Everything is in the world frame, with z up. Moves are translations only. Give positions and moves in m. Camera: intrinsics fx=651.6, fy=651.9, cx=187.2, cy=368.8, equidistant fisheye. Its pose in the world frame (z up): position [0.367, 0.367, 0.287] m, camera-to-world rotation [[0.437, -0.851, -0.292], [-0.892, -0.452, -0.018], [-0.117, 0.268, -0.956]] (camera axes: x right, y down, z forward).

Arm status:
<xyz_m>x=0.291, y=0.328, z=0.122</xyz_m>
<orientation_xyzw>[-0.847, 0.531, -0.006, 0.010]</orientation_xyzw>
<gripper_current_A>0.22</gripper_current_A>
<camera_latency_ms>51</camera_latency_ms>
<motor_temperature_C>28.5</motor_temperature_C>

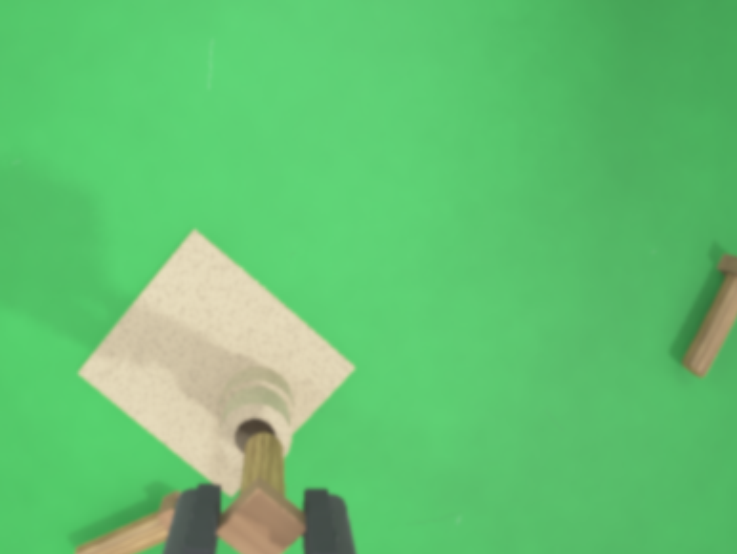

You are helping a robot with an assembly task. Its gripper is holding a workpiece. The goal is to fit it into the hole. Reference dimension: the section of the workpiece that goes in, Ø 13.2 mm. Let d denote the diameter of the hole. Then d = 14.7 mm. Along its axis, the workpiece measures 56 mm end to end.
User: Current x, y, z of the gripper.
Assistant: x=0.291, y=0.328, z=0.122

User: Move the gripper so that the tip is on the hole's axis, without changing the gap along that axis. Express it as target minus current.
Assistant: x=0.000, y=0.003, z=0.000

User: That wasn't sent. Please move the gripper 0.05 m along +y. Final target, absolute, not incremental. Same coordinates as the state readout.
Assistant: x=0.291, y=0.378, z=0.122
